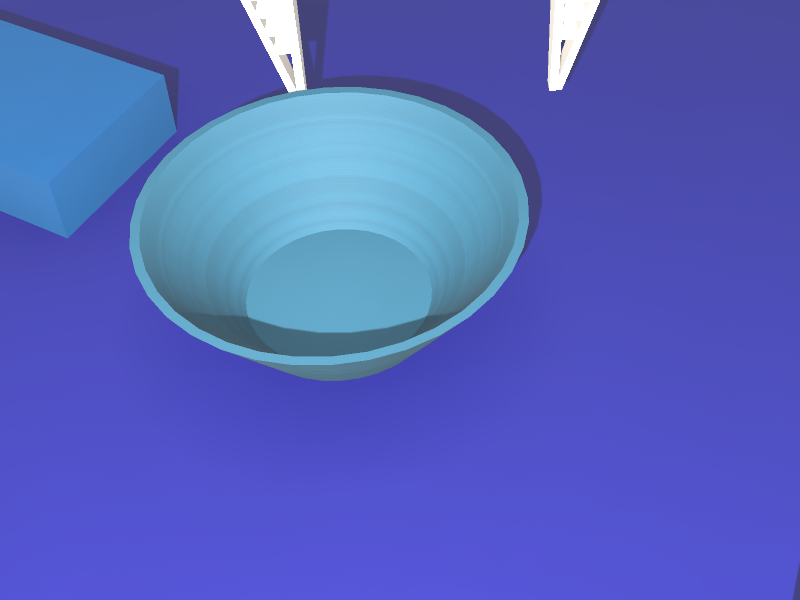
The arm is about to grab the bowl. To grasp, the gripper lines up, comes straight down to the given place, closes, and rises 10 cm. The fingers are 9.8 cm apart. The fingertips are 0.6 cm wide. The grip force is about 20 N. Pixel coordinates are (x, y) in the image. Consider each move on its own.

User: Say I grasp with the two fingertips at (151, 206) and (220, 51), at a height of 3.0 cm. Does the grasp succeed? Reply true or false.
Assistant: false

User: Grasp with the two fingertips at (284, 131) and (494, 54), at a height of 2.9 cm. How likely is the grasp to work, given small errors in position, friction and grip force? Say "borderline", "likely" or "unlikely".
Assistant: unlikely
